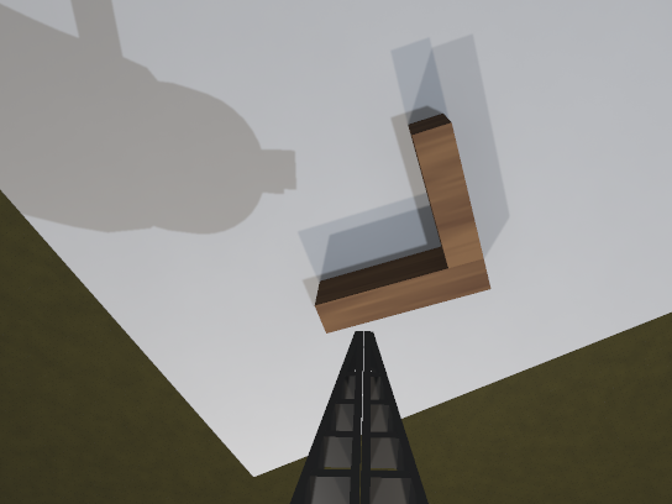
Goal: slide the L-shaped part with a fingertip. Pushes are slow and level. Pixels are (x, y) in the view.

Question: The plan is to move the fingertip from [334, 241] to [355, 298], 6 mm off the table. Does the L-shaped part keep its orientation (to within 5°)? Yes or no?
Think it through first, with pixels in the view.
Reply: In the view, it goes mostly down.
The center of mass is at [419, 246]. Projected to the push's height, it's at [417, 240].
The push's line passes left of the center of mass.
Pushing down, left of the center of mass, turns it counterclockwise.
Answer: No
